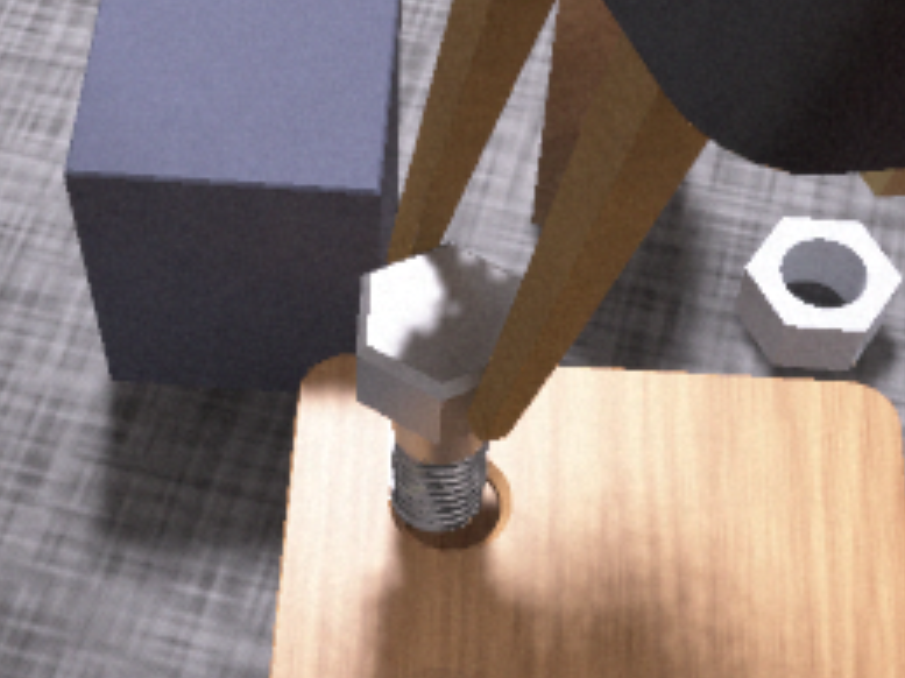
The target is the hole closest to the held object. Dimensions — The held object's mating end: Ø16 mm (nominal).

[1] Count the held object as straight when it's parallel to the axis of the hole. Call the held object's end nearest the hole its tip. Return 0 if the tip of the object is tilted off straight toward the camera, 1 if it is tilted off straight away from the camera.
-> 0

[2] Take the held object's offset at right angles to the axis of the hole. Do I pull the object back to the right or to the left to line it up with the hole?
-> right

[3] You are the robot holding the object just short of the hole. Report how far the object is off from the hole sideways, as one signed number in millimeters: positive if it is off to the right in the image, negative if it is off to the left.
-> -2.3 mm

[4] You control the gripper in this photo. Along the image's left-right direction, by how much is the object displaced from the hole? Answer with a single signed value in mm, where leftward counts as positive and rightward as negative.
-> +2.3 mm
